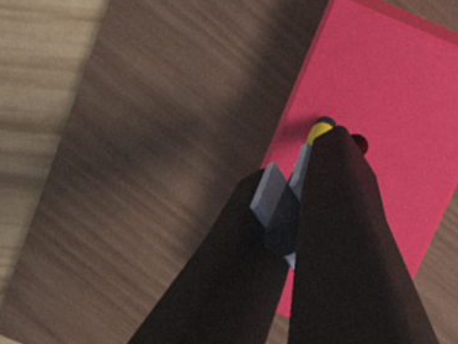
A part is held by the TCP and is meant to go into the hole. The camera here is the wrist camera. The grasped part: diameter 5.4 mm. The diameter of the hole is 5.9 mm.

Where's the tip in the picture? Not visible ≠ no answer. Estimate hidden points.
(325, 127)
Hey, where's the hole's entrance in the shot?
(355, 146)
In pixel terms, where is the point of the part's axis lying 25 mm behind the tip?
(309, 167)
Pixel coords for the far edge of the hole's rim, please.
(352, 157)
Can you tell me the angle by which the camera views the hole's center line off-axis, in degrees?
19
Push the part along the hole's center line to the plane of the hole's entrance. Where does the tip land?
(326, 124)
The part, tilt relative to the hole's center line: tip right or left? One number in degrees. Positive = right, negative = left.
0
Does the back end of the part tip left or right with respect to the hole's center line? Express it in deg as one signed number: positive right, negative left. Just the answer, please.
0
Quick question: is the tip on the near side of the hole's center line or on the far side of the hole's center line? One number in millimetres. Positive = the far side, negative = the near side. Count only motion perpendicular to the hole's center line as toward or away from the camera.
-3
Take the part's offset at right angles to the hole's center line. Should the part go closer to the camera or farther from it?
Farther
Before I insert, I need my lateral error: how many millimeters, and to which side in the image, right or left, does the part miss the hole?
8 mm, left
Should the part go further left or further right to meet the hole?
right
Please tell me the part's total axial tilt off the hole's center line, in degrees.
0
